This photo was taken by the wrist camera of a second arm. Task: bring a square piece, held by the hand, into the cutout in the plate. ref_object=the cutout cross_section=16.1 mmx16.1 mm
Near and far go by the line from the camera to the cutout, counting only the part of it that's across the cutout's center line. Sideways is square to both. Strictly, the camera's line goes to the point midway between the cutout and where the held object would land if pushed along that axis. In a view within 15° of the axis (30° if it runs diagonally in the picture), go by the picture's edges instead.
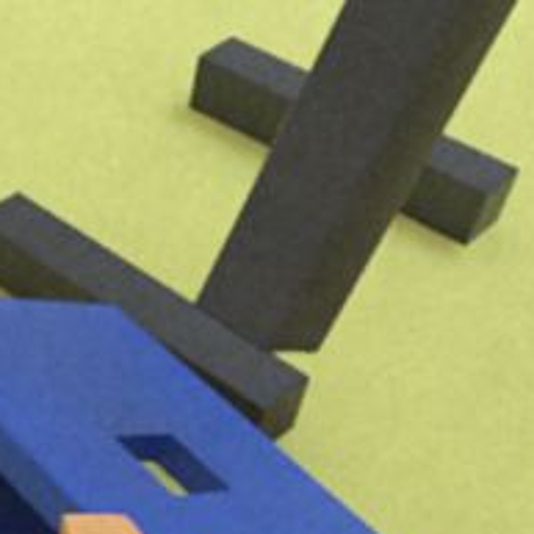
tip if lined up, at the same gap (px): (256, 330)
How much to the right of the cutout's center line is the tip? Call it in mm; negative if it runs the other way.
-0.2
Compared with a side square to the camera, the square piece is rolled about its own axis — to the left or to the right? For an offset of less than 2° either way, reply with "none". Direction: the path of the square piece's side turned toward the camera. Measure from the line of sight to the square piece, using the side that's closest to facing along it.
left
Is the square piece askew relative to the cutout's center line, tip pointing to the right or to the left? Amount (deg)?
right, 4°
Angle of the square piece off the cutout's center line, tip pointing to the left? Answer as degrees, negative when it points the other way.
-4
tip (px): (255, 329)
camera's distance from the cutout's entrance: 21.2 cm
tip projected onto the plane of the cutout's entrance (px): (171, 462)
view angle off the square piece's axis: 77°
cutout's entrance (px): (172, 463)
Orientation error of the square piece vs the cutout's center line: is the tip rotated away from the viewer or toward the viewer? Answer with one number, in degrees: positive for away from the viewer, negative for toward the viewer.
-3
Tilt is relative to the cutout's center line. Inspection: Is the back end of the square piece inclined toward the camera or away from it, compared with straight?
The back end is inclined 3° away from the camera.
